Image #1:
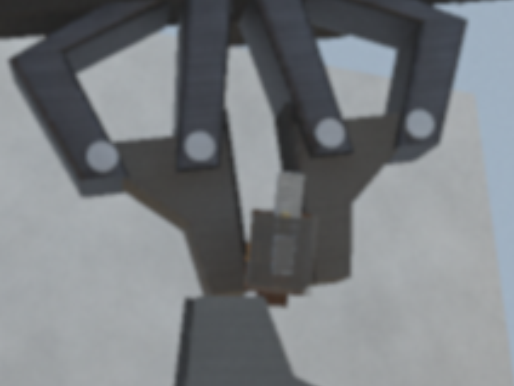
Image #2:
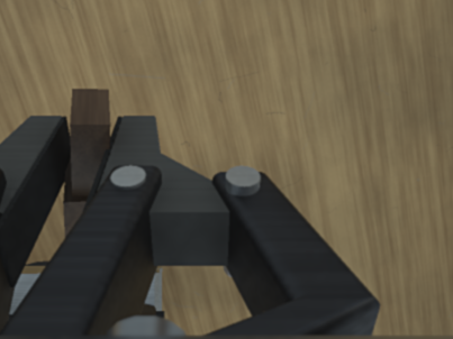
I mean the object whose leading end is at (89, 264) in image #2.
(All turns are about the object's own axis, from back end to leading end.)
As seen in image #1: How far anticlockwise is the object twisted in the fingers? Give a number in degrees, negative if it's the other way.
-12

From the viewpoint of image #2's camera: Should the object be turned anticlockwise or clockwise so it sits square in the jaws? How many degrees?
clockwise, 12°

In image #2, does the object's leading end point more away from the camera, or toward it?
away

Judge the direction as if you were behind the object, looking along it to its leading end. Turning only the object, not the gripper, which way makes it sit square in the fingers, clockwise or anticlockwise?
clockwise
